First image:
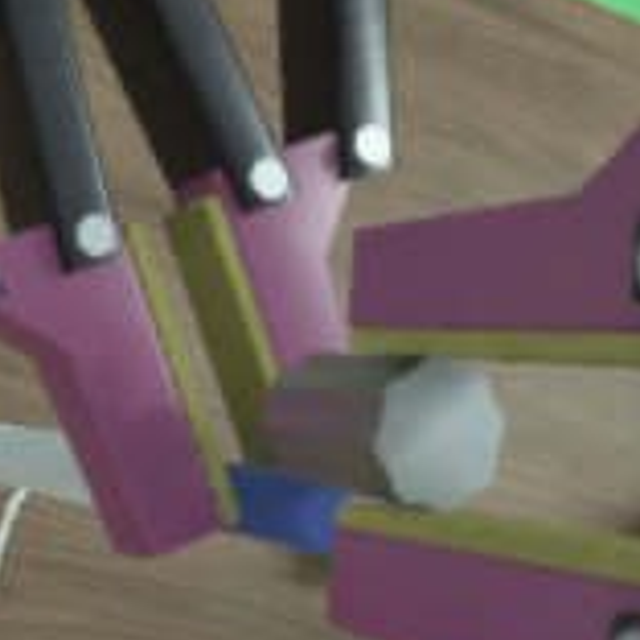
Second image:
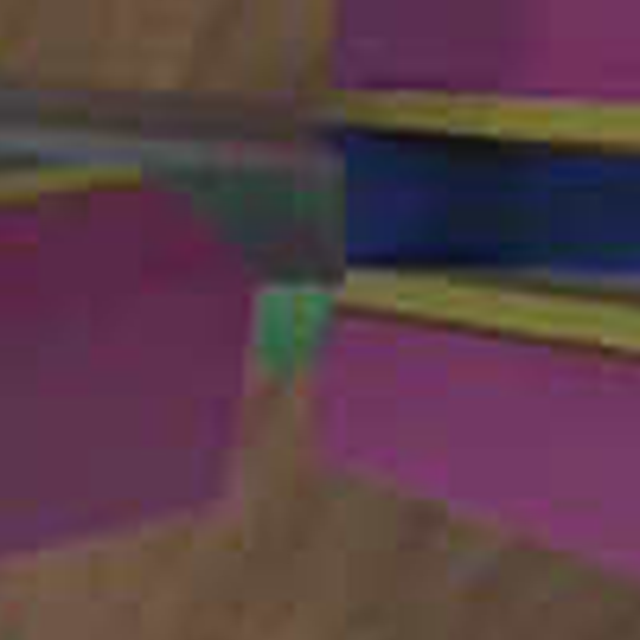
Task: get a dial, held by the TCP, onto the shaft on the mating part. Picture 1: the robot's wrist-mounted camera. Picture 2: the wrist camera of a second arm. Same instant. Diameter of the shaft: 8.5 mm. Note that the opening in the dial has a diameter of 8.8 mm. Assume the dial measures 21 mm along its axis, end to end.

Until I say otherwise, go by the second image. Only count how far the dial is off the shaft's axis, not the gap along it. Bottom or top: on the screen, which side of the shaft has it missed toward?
bottom

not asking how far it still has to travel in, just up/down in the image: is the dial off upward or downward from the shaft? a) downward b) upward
a

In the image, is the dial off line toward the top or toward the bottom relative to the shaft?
Toward the bottom

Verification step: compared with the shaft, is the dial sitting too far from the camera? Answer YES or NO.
NO

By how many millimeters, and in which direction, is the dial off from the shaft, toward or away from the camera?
9.9 mm toward the camera

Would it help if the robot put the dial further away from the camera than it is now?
Yes
